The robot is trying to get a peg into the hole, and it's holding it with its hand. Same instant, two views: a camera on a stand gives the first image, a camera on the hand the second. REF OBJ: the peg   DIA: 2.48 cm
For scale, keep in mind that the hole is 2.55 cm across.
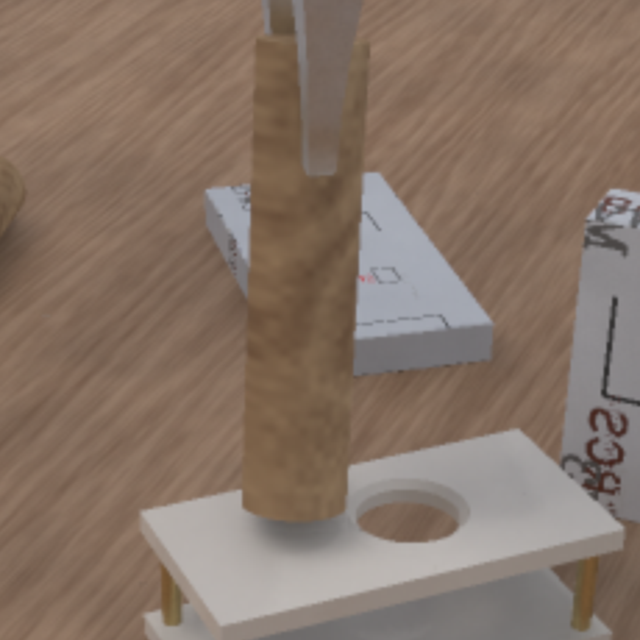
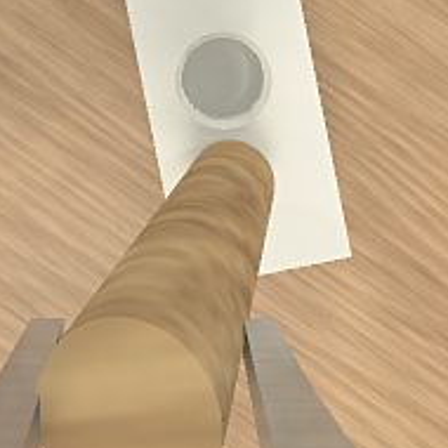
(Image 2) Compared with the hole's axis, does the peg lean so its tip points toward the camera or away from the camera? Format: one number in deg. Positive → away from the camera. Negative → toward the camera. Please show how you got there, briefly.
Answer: Tip at (232, 183)
50 mm back along its center line: (202, 249)
If it were straight, that would be at (258, 271)
The difference has a component of 35.4 px toward the camera
At about 4.7 px/mm, that's 35.4 / 4.7 = 7.5 mm
Its back end leans asin(7.5 / 50) = 9° that way, so its tip points away from the camera
Answer: +9
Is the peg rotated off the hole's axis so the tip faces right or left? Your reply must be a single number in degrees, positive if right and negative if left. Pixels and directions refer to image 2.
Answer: +11
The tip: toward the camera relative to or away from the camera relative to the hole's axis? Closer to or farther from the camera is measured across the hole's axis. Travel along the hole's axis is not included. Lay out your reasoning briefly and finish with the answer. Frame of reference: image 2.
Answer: Image 2: tip at (232, 183), hole at (223, 80)
Image 1: tip at (293, 505), hole at (408, 509)
Let g be the gap along the axis, d the offset away from image 2's camera, and s the offset to the right in image 2
s ≈ -7.8 mm
In image 2 it looks 27.6 mm out along the axis: 0.22 g + 0.97 d + 0.09 s = 27.6
In image 1 it looks -0.2 mm out along the axis: 0.85 g - 0.31 d - 0.43 s = -0.2
Solving: g = 6.0 mm, d = 27.8 mm
Answer: Away
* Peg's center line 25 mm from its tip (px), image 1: (298, 401)
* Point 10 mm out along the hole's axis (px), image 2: (227, 87)
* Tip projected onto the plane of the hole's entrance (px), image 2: (230, 175)
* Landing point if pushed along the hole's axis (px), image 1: (293, 526)
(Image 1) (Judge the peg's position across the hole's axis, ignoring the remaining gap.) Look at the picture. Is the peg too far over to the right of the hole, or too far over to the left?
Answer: left
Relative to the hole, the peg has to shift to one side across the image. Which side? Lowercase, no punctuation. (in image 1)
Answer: right
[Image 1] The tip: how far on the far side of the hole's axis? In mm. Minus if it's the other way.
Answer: -9.2
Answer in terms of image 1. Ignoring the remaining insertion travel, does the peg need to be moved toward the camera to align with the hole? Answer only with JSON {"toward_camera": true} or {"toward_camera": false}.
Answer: {"toward_camera": false}
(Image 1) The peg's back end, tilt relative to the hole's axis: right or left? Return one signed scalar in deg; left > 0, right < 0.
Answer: -1
